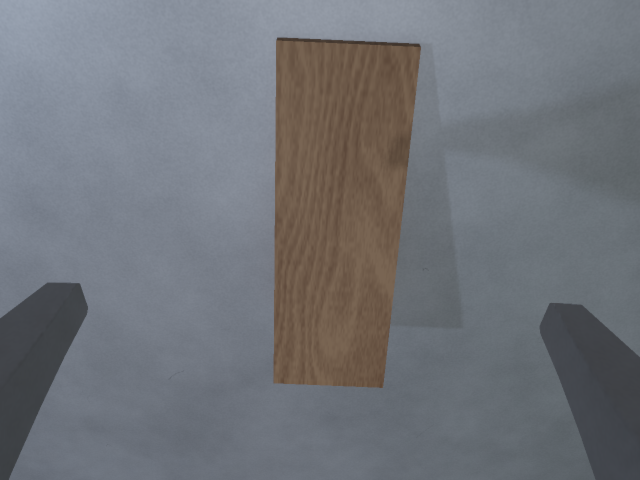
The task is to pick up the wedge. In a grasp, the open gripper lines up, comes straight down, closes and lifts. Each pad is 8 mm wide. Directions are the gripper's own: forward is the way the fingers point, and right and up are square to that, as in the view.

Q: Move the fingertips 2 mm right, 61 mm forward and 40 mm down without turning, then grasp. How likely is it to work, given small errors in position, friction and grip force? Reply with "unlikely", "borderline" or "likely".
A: likely
